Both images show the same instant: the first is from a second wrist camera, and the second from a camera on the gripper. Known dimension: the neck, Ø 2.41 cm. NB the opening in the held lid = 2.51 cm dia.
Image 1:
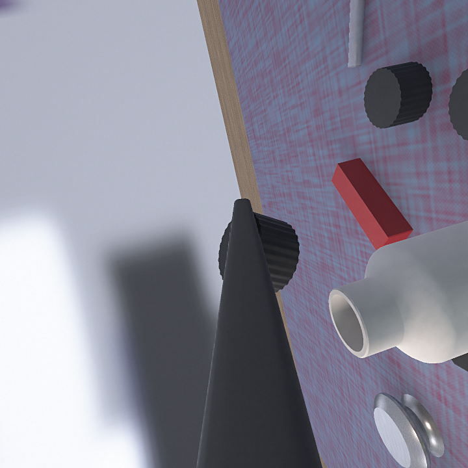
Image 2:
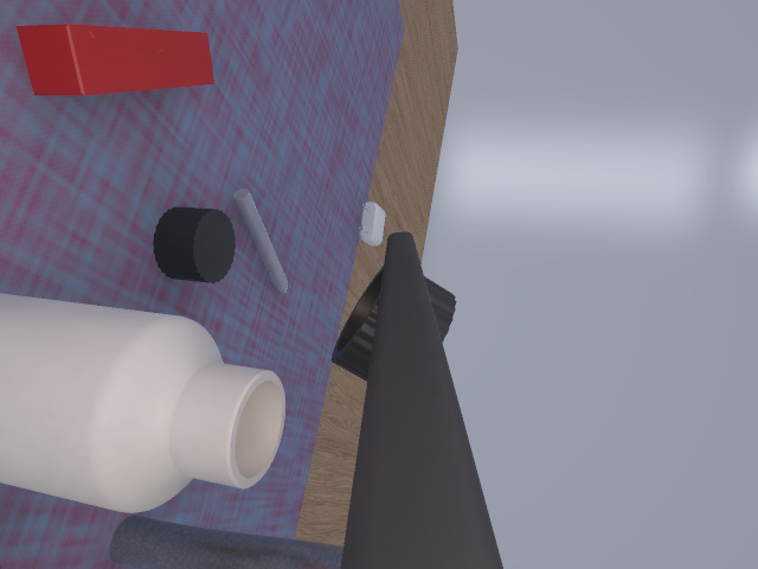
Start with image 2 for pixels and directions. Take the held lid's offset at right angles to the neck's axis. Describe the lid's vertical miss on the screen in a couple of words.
Too far up
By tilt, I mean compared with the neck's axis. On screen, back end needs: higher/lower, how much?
Higher, 21°
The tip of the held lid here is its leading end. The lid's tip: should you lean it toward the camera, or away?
away
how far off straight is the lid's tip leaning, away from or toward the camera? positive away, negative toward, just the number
-28°
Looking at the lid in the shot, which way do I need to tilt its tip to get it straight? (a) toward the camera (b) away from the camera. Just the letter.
b
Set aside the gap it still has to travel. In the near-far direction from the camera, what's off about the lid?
It's too far from the camera.
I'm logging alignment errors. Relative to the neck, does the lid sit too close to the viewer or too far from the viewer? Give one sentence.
It sits too far from the viewer.
